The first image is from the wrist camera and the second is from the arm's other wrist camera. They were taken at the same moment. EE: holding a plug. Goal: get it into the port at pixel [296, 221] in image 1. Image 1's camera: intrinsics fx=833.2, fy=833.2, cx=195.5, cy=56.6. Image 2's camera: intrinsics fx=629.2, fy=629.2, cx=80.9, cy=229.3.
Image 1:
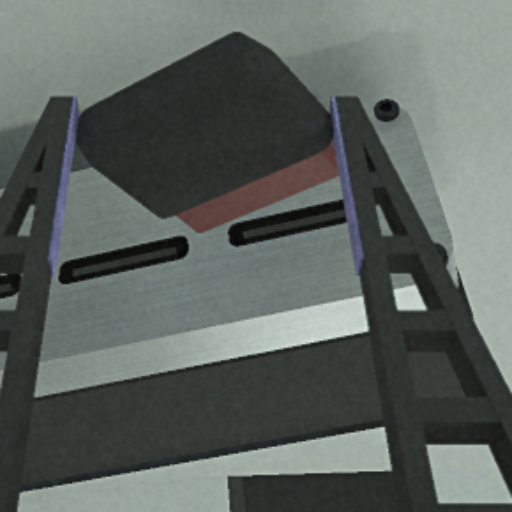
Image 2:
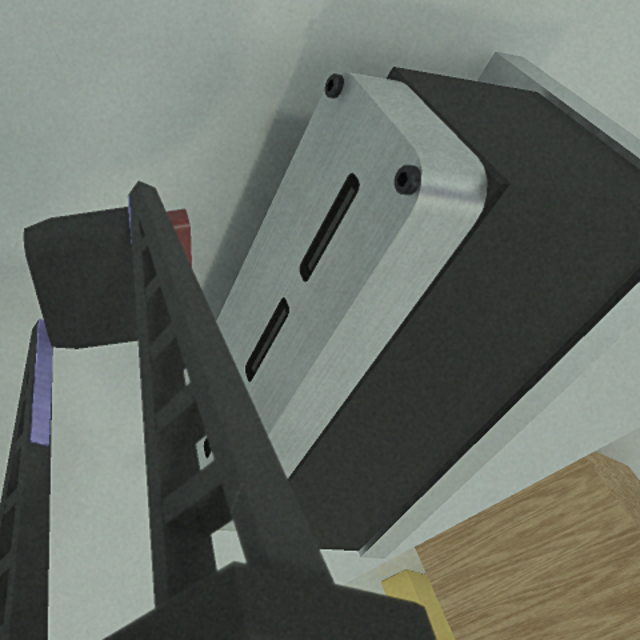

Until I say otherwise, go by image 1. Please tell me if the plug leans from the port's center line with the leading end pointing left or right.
Right
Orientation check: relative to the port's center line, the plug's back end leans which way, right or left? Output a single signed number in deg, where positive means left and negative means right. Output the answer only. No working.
19
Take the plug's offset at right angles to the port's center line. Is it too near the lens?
Yes
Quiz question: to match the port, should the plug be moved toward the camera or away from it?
Away from it
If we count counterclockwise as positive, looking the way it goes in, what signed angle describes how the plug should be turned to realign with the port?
3°
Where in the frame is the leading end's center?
[267, 191]
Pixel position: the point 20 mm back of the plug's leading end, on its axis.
[207, 136]
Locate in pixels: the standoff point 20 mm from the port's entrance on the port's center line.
[278, 171]
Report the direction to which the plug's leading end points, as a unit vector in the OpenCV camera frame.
[0.58, 0.57, 0.58]
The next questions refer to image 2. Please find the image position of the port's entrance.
[327, 230]
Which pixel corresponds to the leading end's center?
[189, 270]
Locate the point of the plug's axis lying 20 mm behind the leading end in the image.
[103, 282]
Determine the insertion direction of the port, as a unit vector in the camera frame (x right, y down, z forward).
[0.98, 0.12, 0.14]
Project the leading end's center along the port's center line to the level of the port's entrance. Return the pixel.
[359, 290]
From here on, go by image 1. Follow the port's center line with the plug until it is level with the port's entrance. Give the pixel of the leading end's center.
[310, 304]
